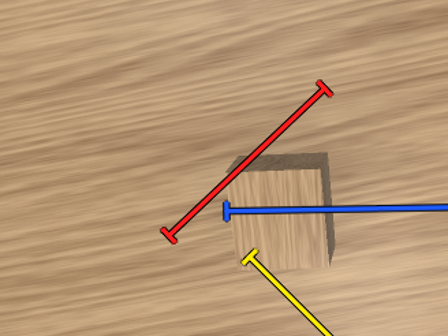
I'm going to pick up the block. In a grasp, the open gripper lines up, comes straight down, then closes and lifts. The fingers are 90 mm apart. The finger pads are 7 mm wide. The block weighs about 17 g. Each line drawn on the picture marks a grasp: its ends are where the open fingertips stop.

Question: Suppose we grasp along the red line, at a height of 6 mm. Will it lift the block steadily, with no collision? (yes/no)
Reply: no
